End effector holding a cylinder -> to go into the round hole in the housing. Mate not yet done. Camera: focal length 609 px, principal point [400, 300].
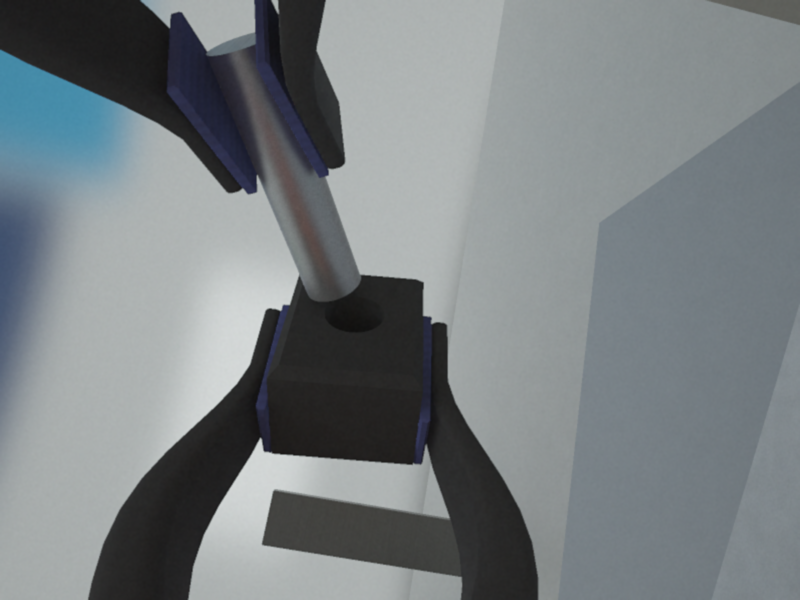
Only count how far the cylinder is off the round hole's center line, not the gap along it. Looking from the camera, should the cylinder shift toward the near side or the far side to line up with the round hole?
Near side
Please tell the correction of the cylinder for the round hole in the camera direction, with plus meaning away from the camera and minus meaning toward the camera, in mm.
-6.4 mm
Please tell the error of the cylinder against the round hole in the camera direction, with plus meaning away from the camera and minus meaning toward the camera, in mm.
+6.4 mm
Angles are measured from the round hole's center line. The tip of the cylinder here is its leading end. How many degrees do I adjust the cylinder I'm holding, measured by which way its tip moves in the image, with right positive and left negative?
-19°
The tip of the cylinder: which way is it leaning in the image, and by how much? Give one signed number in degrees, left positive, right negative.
-19°
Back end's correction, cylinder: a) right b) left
a
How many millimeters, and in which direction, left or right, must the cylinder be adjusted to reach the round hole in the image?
4.7 mm, right
